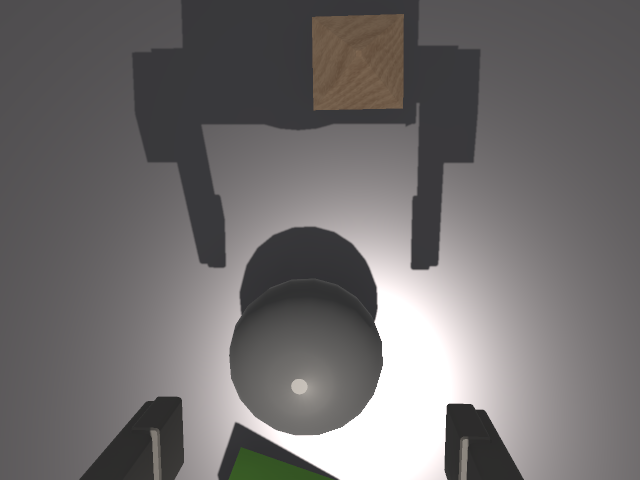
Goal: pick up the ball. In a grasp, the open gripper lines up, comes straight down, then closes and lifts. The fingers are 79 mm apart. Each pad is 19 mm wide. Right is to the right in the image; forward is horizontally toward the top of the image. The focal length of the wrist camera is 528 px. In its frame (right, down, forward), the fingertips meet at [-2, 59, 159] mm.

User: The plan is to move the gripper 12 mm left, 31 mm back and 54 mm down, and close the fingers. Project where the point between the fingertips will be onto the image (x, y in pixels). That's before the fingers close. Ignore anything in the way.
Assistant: [291, 439]

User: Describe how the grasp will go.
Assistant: A finger catches its edge, and pushes it aside.

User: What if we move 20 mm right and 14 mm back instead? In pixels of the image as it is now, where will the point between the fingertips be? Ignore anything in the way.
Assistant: [378, 478]

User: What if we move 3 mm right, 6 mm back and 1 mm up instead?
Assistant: [323, 453]
